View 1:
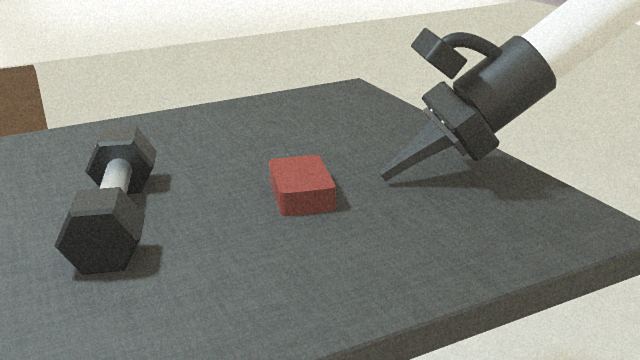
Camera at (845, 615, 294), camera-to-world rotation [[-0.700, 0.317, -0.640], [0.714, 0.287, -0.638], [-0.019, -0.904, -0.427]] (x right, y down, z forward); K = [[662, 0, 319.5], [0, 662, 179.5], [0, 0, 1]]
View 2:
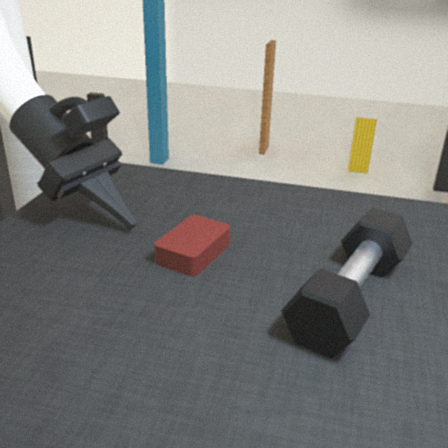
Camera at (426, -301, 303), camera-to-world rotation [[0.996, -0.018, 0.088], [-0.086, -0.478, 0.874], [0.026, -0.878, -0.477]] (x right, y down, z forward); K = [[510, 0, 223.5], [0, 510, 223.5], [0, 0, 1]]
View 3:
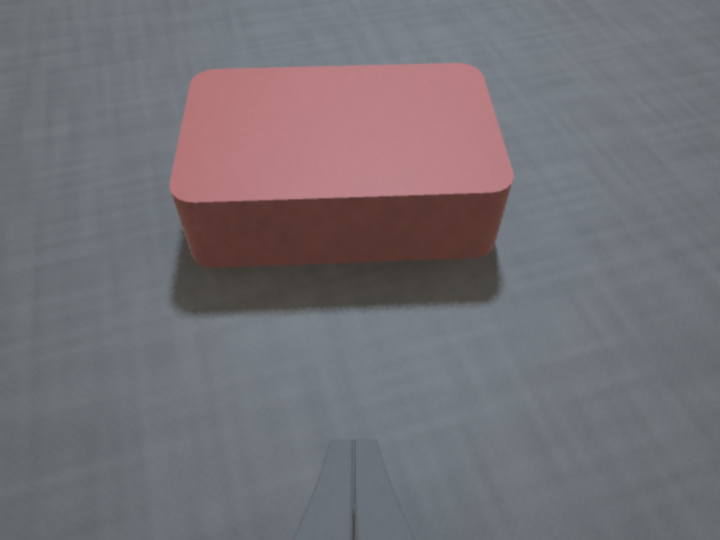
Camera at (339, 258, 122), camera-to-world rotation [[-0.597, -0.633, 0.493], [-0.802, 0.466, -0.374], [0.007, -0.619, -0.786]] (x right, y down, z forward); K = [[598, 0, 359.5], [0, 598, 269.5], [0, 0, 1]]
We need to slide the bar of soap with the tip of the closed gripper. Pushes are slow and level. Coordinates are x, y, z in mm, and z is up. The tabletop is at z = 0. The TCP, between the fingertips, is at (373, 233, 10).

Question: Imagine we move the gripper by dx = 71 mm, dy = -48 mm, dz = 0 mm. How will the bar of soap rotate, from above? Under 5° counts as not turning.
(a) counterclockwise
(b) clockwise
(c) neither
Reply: c
